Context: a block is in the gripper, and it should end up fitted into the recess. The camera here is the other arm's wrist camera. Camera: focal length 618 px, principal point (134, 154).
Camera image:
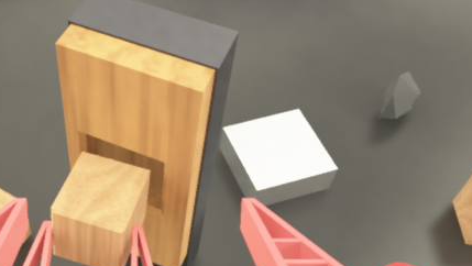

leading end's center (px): (115, 183)
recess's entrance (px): (122, 176)
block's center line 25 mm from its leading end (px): (91, 233)
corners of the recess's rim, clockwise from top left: (83, 136), (162, 165), (158, 213), (87, 185)
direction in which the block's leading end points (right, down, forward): [0.31, -0.66, 0.68]
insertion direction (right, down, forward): [0.42, -0.71, 0.56]
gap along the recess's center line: 3.9 mm
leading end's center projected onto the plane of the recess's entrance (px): (120, 175)
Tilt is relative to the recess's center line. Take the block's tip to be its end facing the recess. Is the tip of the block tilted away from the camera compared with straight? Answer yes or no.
yes
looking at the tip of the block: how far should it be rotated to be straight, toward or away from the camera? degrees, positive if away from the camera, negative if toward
-9°
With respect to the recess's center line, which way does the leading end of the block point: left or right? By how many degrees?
left, 4°
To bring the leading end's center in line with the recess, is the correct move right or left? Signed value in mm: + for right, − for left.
0.9
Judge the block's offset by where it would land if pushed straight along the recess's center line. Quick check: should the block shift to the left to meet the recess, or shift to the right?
It should shift to the right.
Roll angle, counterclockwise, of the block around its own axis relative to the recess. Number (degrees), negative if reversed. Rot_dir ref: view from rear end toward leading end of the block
0
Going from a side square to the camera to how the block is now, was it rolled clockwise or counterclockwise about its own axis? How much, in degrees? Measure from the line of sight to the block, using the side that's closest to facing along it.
counterclockwise, 14°
